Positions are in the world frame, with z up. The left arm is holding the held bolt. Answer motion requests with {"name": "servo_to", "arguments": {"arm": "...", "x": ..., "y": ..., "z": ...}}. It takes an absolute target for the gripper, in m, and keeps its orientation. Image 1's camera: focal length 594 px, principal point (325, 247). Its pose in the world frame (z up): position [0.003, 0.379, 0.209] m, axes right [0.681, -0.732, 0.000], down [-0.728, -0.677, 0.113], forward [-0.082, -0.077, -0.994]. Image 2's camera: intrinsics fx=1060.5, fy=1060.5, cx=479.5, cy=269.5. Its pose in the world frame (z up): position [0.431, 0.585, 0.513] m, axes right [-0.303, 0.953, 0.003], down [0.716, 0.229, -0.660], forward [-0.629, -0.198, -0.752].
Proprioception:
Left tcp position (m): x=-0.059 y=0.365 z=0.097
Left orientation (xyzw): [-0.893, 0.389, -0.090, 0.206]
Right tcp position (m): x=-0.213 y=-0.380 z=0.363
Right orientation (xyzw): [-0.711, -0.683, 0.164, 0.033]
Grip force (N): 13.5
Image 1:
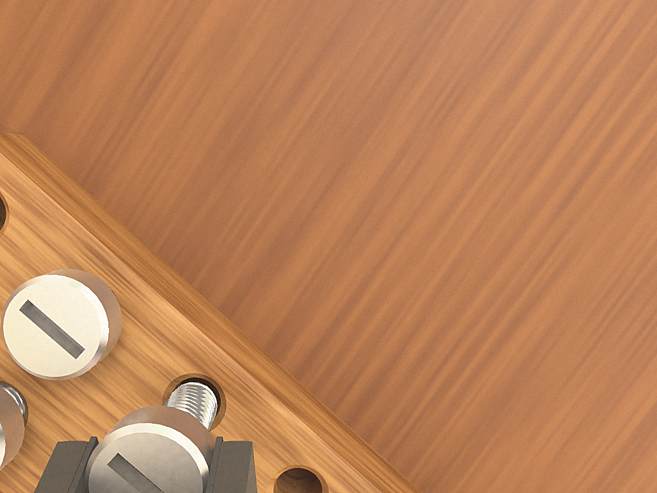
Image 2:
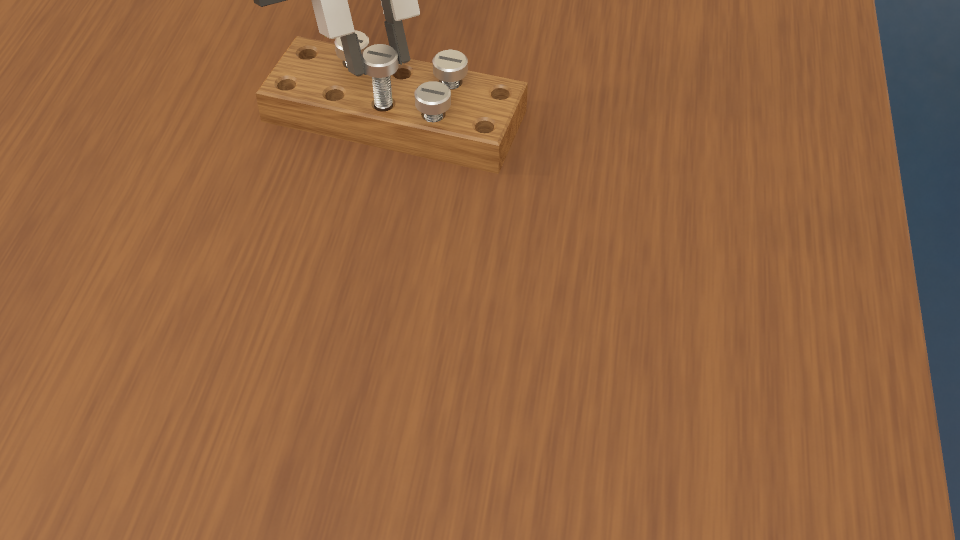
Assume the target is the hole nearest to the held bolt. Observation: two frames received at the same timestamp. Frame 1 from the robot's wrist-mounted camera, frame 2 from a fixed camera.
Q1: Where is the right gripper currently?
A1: x=-0.213 y=-0.380 z=0.363

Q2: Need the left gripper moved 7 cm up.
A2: {"name": "servo_to", "arguments": {"arm": "left", "x": -0.059, "y": 0.365, "z": 0.167}}

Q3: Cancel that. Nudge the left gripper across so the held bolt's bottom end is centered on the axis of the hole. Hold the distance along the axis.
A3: {"name": "servo_to", "arguments": {"arm": "left", "x": -0.059, "y": 0.365, "z": 0.097}}
